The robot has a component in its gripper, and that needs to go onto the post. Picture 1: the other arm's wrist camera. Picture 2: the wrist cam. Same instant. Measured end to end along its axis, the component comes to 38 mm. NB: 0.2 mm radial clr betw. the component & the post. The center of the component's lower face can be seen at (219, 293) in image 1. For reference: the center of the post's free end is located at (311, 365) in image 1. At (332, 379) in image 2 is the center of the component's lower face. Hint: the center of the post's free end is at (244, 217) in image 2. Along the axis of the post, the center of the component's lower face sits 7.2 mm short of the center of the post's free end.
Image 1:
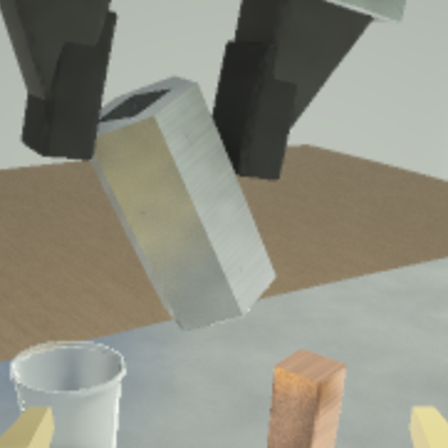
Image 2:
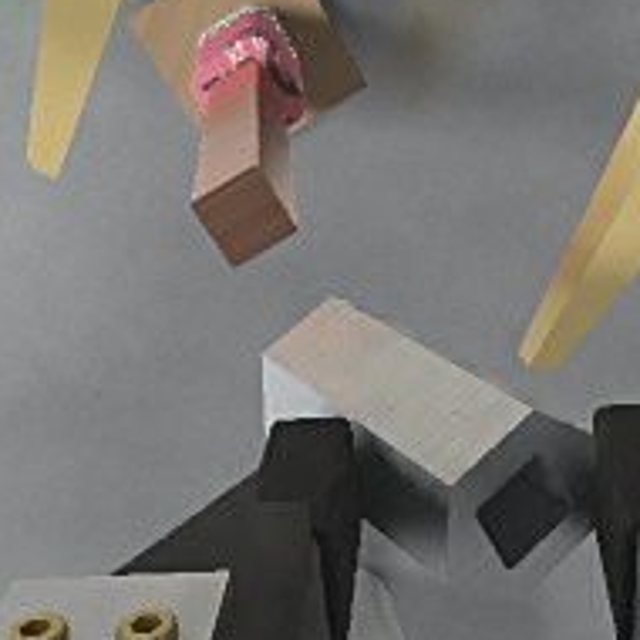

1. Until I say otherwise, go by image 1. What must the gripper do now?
Tilt the component's tail end 23° to the right and 15° away from the viewer, pivoting on its leading end. Move the component 17 mm to the right and 12 mm toward the viewer. Then push it straight on.
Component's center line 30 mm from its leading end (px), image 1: (153, 149)
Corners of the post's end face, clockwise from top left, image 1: (272, 365), (301, 348), (348, 364), (321, 383)
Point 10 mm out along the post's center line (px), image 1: (317, 310)
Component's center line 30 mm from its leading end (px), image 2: (477, 477)
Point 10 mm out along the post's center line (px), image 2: (243, 244)
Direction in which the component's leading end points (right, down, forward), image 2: [-0.58, -0.39, 0.72]
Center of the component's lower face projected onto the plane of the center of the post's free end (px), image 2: (329, 356)
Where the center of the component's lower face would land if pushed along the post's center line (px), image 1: (217, 329)

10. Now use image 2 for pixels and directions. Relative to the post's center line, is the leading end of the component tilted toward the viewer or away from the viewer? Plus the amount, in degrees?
Away, 1°
